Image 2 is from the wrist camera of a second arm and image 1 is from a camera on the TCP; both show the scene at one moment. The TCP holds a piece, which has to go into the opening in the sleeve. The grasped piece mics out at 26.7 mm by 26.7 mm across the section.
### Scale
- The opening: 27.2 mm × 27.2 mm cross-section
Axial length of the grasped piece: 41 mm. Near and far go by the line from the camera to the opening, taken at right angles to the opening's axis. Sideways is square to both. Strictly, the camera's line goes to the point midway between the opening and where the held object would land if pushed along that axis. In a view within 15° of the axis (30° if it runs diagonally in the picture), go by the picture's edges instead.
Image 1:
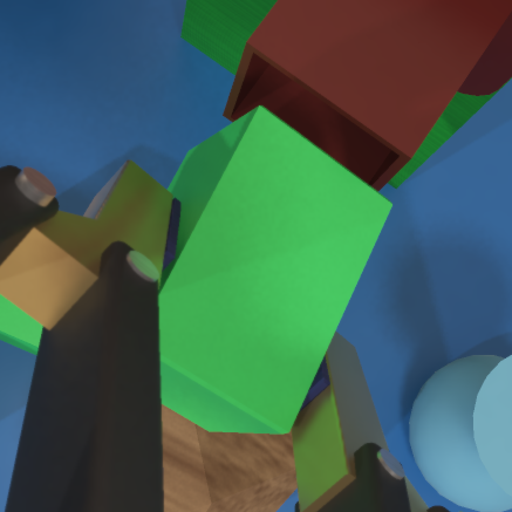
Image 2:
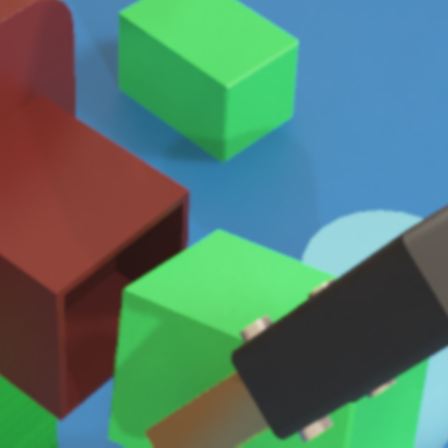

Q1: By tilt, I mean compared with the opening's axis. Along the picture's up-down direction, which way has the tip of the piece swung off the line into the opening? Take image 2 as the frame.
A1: Downward

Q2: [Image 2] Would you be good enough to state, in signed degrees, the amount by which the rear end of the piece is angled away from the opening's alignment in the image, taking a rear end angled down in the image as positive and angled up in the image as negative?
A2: -10°

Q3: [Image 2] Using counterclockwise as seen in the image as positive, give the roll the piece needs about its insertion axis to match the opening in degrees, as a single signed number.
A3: 17

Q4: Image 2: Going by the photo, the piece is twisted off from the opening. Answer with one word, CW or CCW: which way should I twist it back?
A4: CCW

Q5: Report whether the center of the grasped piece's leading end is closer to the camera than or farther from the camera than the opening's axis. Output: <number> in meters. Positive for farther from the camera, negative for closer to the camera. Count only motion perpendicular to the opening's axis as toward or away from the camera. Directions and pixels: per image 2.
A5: 0.0014

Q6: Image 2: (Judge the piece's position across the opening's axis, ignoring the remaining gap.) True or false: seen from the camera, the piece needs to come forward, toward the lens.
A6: True
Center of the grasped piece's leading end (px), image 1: x=287, y=173
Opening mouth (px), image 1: x=308, y=134
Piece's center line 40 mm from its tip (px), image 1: x=179, y=386
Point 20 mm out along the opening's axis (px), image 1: x=240, y=229
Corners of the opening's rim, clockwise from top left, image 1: x=253, y=52, x=400, y=155, x=354, y=204, x=230, y=117
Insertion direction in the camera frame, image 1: [0.56, -0.80, 0.21]
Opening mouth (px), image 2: x=125, y=305
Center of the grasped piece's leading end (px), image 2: x=161, y=330
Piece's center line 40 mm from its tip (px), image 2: x=379, y=424
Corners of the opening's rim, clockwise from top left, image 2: x=63, y=295, x=183, y=202, x=180, y=315, x=67, y=409
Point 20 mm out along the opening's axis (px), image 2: x=218, y=370
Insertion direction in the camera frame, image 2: [-0.78, -0.42, 0.47]
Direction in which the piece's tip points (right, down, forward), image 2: [-0.86, -0.27, 0.44]
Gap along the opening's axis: 0.0072 m
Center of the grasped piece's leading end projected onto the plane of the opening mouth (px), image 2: x=129, y=307
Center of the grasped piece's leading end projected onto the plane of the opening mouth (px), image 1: x=310, y=140

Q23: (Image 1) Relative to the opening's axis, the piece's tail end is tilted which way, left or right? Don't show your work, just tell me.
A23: Right

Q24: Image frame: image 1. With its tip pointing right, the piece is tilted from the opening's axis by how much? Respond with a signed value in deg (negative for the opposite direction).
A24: -8
